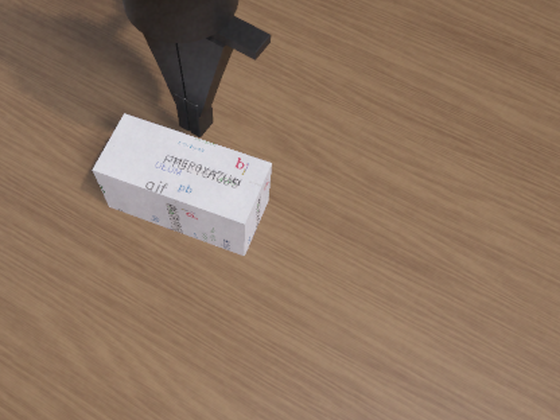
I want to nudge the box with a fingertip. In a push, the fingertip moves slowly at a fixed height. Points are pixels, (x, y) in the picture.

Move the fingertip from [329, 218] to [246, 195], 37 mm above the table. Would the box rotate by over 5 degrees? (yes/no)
no
